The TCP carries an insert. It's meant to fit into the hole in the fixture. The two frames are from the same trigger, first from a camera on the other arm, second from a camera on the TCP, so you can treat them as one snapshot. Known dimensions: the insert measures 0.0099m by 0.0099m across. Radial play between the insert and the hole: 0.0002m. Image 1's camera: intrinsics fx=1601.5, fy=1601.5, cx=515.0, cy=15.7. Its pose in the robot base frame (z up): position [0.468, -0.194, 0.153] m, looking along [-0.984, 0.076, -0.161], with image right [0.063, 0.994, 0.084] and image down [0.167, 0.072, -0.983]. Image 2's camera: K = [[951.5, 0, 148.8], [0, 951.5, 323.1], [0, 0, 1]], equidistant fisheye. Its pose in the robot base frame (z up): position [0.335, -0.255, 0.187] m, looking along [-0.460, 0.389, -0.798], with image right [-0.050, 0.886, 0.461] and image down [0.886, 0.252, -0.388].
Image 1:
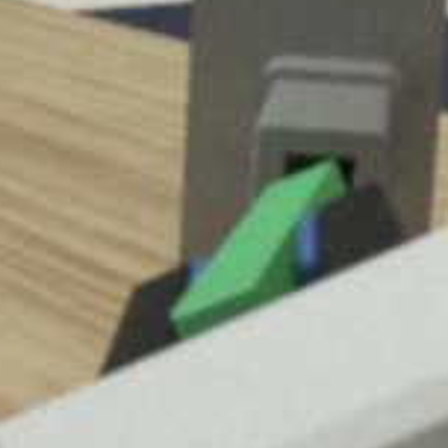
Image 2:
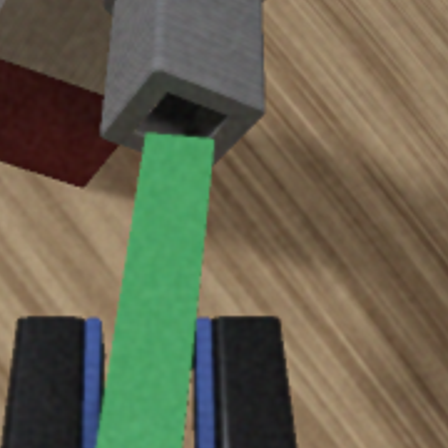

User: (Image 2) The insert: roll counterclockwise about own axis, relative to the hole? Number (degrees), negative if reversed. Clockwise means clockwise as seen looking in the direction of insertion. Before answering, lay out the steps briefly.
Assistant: Across its tip, its midline runs from (149, 153) to (209, 158)
Matched to the hole, that would run from (153, 144) to (205, 167)
So it's rolled about 27° counterclockwise
Answer: 27

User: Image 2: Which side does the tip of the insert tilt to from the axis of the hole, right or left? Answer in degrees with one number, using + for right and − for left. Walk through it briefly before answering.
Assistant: Tip at (179, 156)
30 mm back along its center line: (157, 327)
If it were straight, that would be at (171, 336)
The difference has a component of 14.8 px left
At about 7.61 px/mm, that's 14.8 / 7.61 = 1.9 mm
Its back end leans asin(1.9 / 30) = 4° that way, so its tip points right
Answer: 4

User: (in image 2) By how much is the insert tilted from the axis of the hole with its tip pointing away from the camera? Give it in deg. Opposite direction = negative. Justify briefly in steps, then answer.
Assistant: Tip at (179, 156)
30 mm back along its center line: (157, 327)
If it were straight, that would be at (171, 336)
The difference has a component of 7.5 px closer to the camera
At about 3.45 px/mm, that's 7.5 / 3.45 = 2.2 mm
Its back end leans asin(2.2 / 30) = 4° that way, so its tip points farther from the camera
Answer: 4

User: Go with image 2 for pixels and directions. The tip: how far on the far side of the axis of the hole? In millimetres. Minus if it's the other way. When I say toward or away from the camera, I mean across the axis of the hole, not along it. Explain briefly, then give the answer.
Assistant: Image 2: tip at (179, 156), hole at (181, 124)
Image 1: tip at (315, 204), hole at (318, 191)
Let g be the gap along the axis, d the offset away from image 2's camera, and s the offset to the right in image 2
s ≈ -0.1 mm
In image 2 it looks 4.7 mm out along the axis: 0.77 g + 0.64 d = 4.7
In image 1 it looks 0.0 mm across the axis (right is positive): 0.58 d + 0.82 s = 0.0
Solving: g = 6.0 mm, d = 0.1 mm
Answer: 0.1

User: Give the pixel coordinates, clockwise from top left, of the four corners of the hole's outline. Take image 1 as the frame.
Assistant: (284, 154), (356, 159), (351, 228), (280, 223)

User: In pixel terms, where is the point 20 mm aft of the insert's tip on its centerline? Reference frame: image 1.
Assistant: (292, 241)

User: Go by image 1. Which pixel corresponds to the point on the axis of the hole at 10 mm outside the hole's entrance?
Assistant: (314, 211)

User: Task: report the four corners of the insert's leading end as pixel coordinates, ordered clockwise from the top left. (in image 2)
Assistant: (149, 133), (210, 138), (207, 178), (149, 172)

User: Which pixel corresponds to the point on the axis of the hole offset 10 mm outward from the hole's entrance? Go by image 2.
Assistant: (179, 177)

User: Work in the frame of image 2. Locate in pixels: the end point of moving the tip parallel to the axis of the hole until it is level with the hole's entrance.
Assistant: (180, 125)

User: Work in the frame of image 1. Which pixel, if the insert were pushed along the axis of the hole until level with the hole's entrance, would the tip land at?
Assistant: (318, 192)

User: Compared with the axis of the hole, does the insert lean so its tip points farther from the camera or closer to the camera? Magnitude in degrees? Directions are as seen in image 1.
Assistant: 1° farther

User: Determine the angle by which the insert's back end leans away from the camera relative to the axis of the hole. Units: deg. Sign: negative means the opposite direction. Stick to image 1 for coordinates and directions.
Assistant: -1
